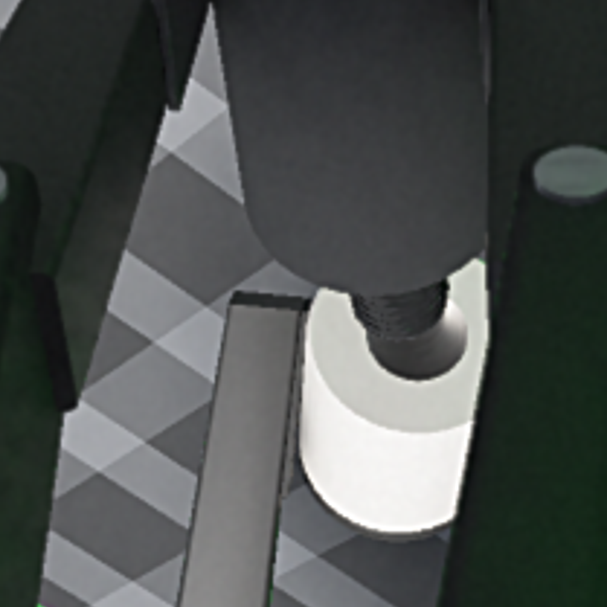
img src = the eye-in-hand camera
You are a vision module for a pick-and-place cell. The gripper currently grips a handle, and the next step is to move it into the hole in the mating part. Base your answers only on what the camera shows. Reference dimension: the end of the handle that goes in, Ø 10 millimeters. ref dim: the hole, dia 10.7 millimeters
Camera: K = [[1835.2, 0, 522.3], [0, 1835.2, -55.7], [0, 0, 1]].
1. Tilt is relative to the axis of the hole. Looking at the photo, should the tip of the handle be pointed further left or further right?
It should be pointed further left.
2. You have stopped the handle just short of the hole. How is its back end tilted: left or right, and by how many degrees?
Left, 9°
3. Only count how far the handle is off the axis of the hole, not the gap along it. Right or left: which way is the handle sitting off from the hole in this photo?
left
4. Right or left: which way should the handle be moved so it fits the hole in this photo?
right
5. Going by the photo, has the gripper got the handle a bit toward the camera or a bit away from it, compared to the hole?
A bit toward the camera, 1.3 mm.
